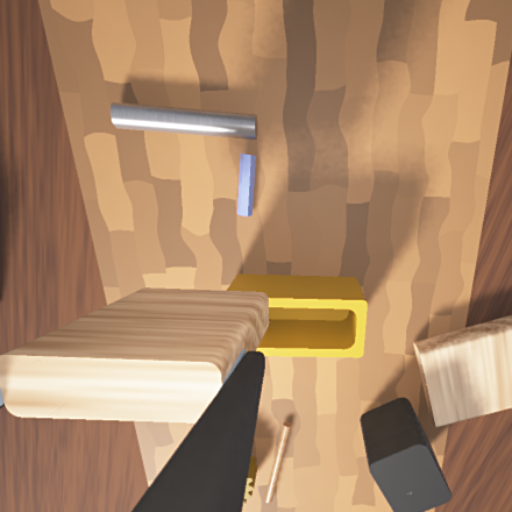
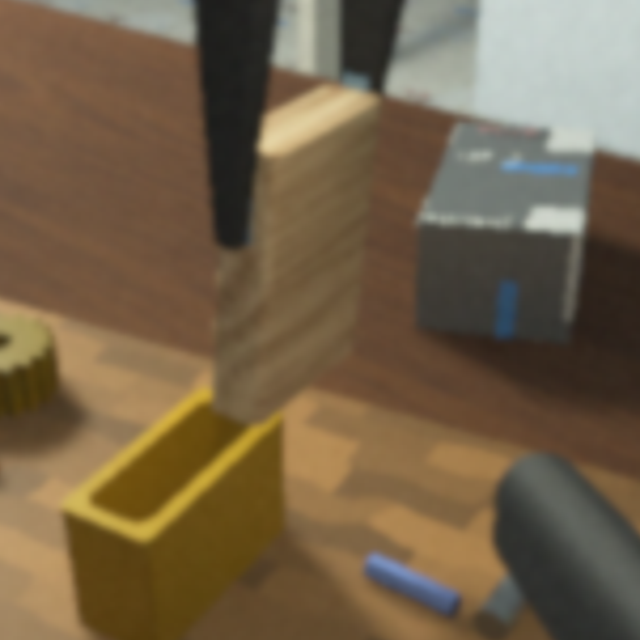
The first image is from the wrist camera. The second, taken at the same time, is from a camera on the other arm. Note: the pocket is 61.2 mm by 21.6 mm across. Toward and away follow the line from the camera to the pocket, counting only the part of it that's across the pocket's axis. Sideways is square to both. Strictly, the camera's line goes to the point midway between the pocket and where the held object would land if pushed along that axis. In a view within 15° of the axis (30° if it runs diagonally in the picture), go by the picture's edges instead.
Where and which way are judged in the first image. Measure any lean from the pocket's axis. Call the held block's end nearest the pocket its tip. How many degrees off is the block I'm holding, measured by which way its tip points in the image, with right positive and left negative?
4°
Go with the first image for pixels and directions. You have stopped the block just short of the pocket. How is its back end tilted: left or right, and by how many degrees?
Left, 4°
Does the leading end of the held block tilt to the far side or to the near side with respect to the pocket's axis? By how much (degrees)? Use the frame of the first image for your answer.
Far side, 3°
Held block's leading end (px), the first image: (204, 309)
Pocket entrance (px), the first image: (294, 328)
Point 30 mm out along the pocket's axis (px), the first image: (291, 355)
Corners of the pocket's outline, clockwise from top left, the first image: (229, 306), (357, 309), (354, 349), (232, 347)
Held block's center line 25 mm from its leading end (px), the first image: (185, 326)
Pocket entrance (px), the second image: (176, 457)
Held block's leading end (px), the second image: (285, 375)
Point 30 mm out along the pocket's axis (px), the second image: (169, 368)
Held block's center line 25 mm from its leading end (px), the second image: (290, 301)
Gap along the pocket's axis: 10.0 mm
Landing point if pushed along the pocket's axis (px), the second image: (285, 403)
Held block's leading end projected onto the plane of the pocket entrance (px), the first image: (210, 302)
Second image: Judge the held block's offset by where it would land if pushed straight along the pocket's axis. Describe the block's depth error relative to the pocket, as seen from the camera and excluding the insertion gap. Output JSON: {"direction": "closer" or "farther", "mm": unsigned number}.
{"direction": "farther", "mm": 25.2}
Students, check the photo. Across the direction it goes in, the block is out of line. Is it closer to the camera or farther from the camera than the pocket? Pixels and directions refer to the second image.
Farther
